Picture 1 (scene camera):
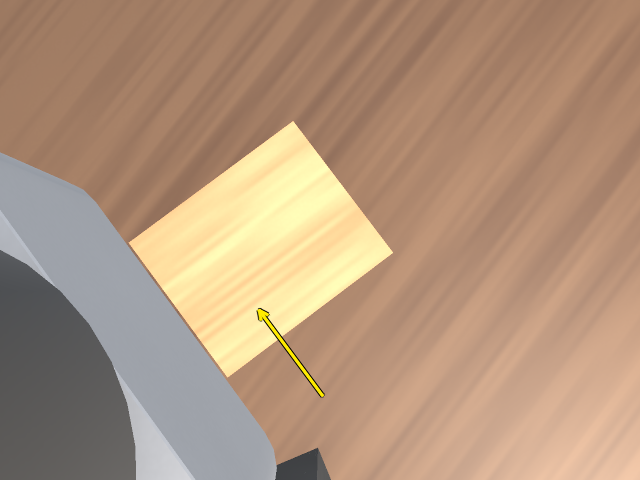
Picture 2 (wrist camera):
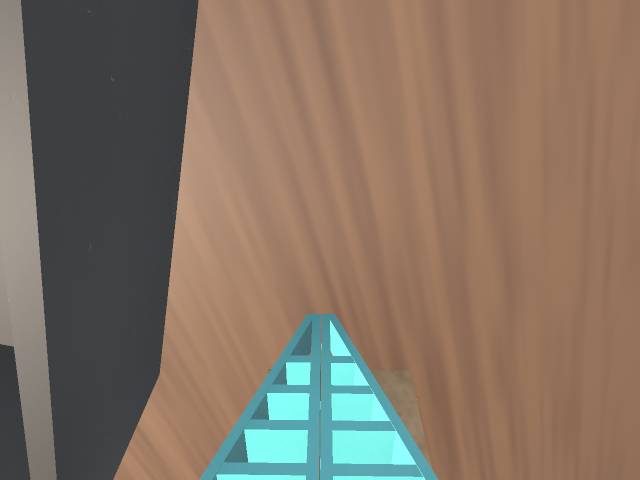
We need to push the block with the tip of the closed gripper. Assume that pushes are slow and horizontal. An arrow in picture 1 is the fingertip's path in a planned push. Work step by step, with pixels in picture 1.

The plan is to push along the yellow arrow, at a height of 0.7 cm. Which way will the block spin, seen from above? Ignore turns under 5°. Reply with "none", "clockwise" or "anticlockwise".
Center of mass: (266, 252)
Path: (322, 395) to (259, 310)
Looking along the push, its line passes 1.3 cm left of the center of mass.
Pushing on the left turns it clockwise.
Answer: clockwise
